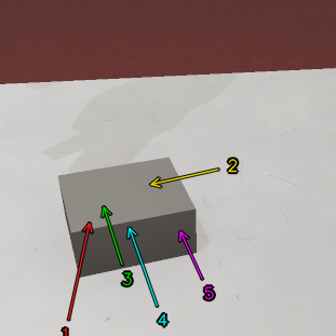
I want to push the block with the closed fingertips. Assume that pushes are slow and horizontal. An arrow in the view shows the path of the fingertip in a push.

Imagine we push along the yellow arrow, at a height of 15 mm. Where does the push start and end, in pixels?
From (218, 169) to (151, 184)

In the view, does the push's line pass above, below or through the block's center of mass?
Above it

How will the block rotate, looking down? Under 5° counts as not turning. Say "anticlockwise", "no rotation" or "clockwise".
anticlockwise
